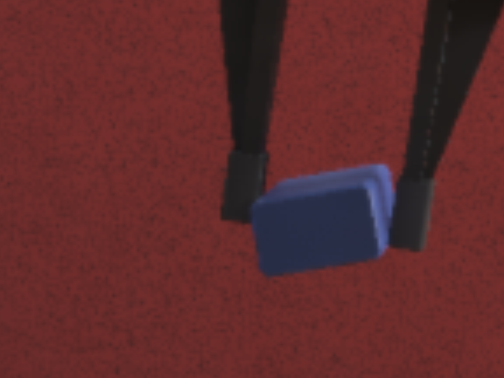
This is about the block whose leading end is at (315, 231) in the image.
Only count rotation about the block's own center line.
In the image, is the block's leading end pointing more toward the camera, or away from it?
Toward
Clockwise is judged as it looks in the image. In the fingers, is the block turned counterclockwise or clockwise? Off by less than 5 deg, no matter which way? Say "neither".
Counterclockwise
